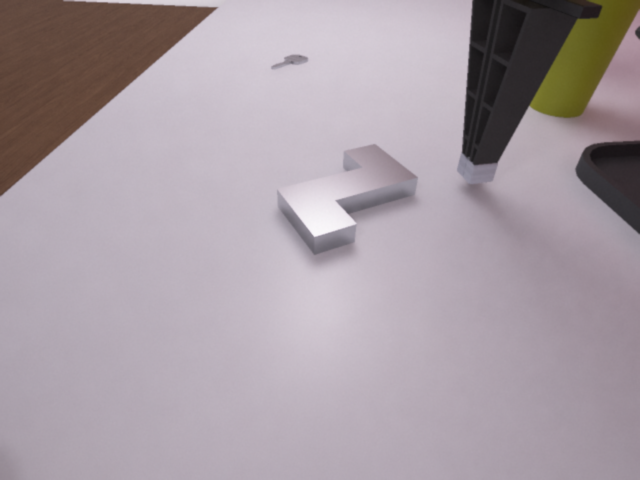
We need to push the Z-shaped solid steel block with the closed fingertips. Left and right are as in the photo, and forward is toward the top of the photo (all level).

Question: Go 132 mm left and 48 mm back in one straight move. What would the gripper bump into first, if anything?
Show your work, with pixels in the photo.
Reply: Path of the gripper's tip: (474, 176) to (299, 209)
Height above the table: 9 mm to 9 mm
After 39 mm, a finger hits the Z-shaped solid steel block at (416, 183).
Answer: The Z-shaped solid steel block
